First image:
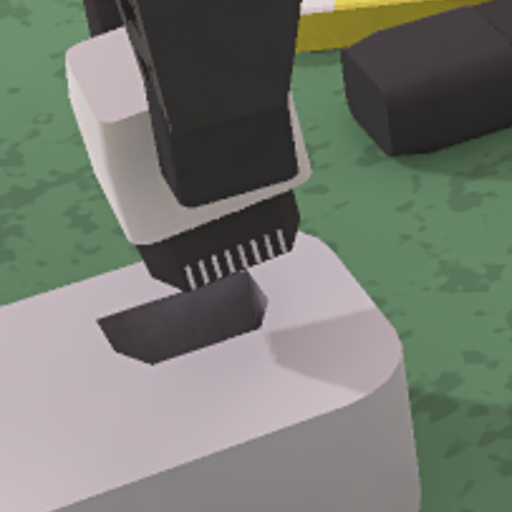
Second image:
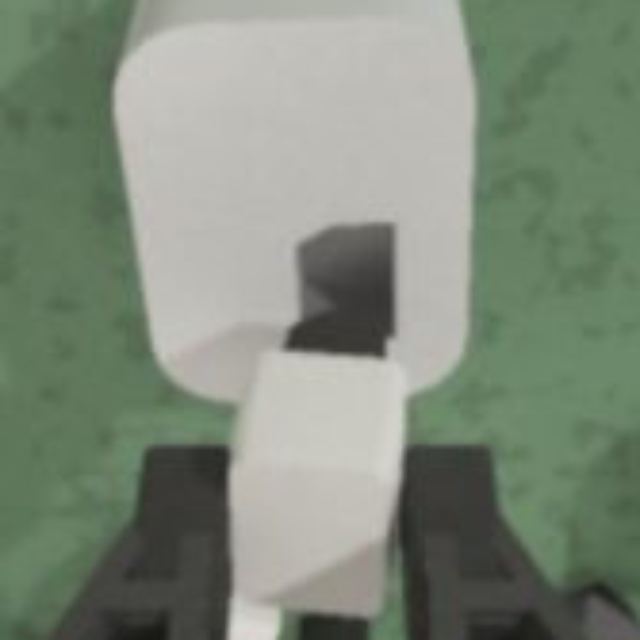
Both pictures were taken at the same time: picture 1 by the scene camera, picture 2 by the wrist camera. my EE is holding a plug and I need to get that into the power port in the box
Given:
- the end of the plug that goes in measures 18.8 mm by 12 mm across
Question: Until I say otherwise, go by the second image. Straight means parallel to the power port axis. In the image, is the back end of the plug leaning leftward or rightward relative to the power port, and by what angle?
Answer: Leftward, 7°

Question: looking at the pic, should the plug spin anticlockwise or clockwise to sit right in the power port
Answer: anticlockwise

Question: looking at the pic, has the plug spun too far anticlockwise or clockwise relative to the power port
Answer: clockwise

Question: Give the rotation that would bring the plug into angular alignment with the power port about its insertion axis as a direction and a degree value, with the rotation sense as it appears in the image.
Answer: anticlockwise 2 deg

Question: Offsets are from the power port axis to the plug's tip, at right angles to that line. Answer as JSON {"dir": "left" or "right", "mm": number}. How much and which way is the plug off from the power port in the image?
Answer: {"dir": "left", "mm": 1.4}

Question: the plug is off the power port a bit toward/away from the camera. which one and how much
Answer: away, 5.5 mm

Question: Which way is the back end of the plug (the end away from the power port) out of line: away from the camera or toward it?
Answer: Toward it

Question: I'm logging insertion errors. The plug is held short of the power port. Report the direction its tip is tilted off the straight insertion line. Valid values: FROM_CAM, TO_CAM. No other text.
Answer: FROM_CAM
